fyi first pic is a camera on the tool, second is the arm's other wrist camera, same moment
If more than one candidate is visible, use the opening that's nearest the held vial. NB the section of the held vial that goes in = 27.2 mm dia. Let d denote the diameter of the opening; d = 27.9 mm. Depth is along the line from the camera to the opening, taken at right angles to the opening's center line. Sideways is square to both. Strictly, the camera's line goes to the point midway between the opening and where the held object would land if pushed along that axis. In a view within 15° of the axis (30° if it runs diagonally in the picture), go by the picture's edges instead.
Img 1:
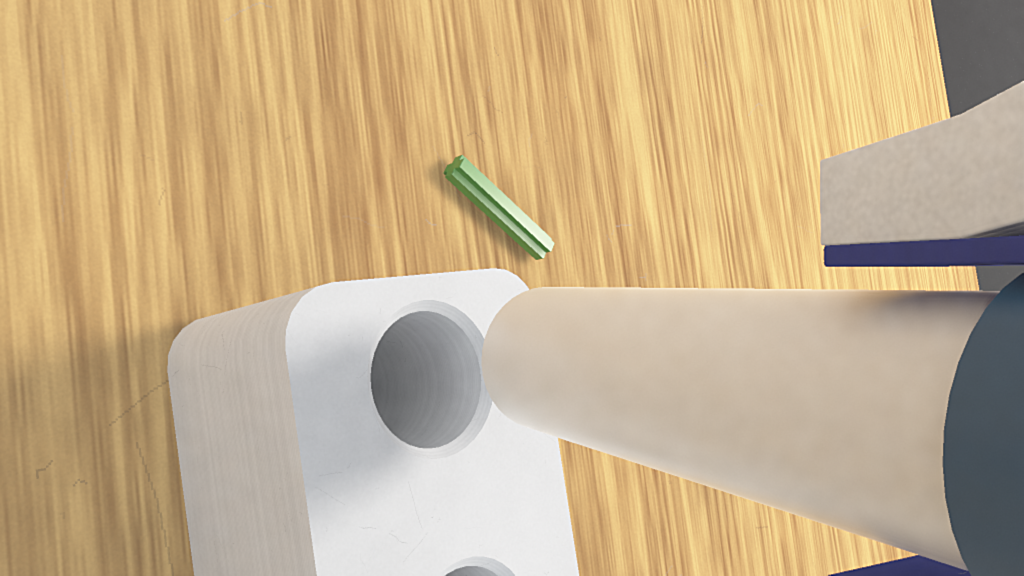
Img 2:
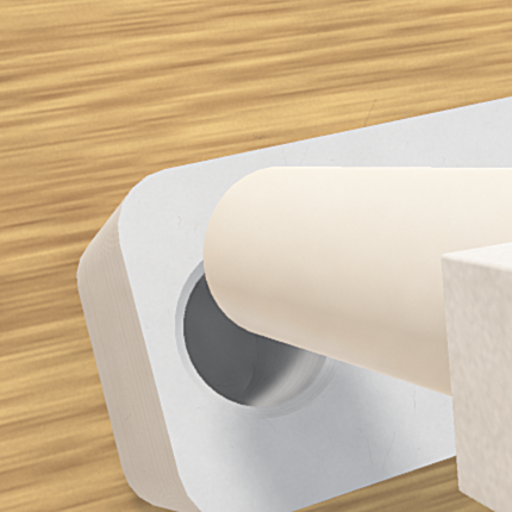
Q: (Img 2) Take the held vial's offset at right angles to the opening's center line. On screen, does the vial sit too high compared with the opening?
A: Yes

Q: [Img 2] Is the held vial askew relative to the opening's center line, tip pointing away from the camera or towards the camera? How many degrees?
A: 4° towards

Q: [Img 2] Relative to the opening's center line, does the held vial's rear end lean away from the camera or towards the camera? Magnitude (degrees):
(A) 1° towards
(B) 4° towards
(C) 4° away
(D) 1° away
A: C

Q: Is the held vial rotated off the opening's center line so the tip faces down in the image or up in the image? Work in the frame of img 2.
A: up
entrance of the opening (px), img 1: (434, 378)
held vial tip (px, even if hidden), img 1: (543, 357)
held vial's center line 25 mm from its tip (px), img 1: (616, 369)
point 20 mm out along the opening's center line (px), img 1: (500, 371)
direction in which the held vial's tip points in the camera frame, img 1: [-0.45, 0.00, 0.89]
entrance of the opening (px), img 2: (261, 326)
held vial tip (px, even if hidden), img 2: (277, 250)
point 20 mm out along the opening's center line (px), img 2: (298, 313)
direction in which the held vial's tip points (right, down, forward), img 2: [-0.45, 0.00, 0.89]
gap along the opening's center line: 21 mm
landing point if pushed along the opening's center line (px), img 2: (240, 271)
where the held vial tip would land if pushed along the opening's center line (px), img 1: (473, 365)

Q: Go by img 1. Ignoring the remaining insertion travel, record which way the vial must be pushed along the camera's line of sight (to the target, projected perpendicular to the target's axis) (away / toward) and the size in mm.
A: Toward, 10 mm

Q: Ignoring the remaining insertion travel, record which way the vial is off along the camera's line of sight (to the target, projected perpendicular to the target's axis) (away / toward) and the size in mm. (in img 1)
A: Away, 10 mm

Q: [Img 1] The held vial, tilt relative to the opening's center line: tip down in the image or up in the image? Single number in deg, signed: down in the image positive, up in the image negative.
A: -8

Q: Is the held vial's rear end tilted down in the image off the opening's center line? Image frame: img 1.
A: yes
